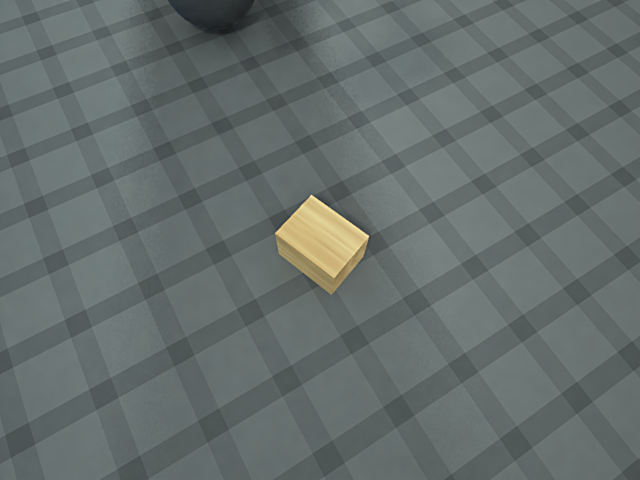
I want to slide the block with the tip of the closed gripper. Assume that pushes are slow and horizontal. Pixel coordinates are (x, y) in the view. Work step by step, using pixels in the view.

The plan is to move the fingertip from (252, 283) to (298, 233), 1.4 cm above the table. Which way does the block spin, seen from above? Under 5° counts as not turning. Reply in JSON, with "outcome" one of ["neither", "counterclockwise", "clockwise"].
Center of mass: (321, 245)
Looking along the push, its line passes 1.1 cm left of the center of mass.
Pushing on the left turns it clockwise.
Answer: {"outcome": "clockwise"}
